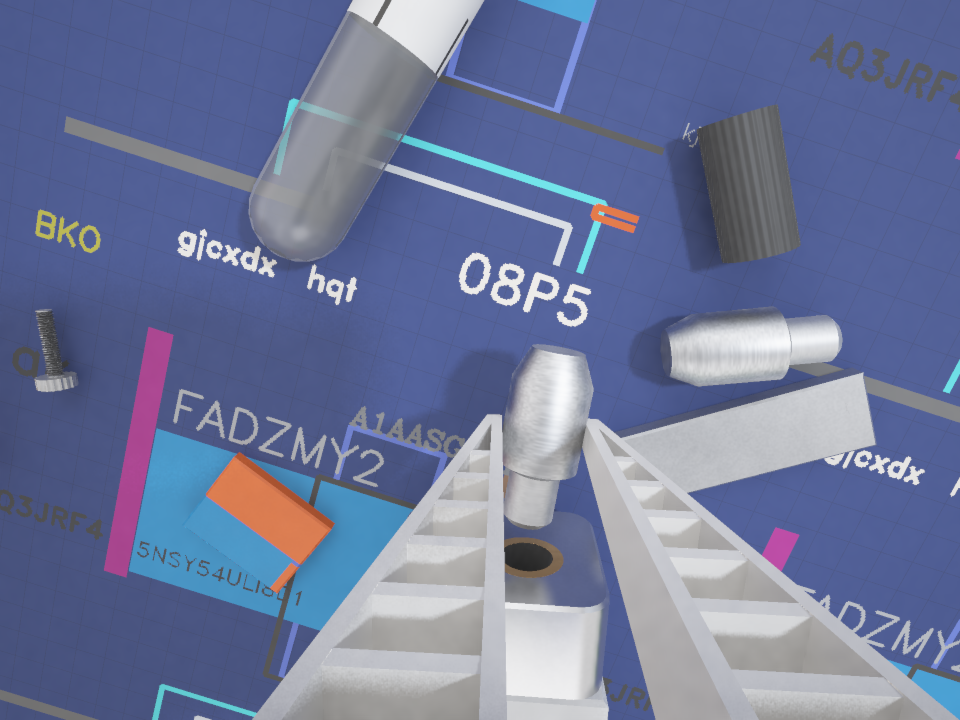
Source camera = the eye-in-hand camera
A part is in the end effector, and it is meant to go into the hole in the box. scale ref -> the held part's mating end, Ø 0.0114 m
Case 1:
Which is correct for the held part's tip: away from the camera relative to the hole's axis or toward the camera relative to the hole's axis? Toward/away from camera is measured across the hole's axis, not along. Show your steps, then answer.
Leading end at (525, 521), hole at (526, 556)
Gap along the axis ≈ 8.2 mm
Pushed straight in, it lands at (524, 553)
Its miss has a component of 2.6 px away from the camera
Scale that way ≈ 2.34 px/mm
Offset = 2.6 / 2.34 = 1.1 mm
So: Away
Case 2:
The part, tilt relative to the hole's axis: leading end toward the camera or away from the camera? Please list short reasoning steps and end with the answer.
If it were straight, the part would be seen about 62° from end-on
It's seen about 66° from end-on
Its tail end leans 66 - 62 = 4° away from the camera, so its leading end points toward the camera
So: Toward
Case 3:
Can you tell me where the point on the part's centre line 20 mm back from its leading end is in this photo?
(541, 438)
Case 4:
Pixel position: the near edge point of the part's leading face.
(525, 529)
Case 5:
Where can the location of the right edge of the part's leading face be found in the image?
(543, 524)
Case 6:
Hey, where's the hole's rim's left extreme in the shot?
(500, 554)
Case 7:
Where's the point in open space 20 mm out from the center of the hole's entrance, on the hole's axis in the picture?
(531, 475)
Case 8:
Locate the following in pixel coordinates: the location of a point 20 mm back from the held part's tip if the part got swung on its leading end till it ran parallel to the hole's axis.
(530, 439)
